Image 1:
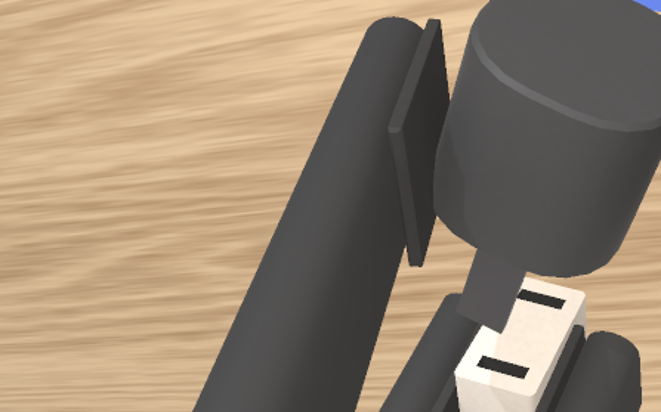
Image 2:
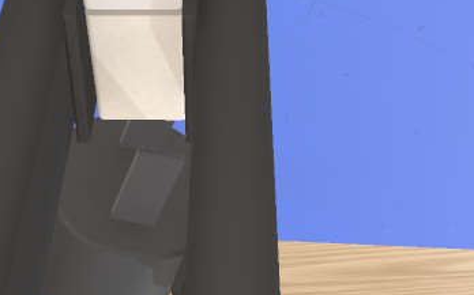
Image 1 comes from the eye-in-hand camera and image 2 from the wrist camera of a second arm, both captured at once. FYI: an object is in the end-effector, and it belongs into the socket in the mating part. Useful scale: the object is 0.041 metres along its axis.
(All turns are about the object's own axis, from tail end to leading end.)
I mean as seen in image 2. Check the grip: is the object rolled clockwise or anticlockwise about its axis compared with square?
Anticlockwise
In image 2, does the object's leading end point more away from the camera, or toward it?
Toward
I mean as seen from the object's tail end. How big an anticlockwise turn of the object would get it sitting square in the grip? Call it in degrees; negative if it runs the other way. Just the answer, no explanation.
17
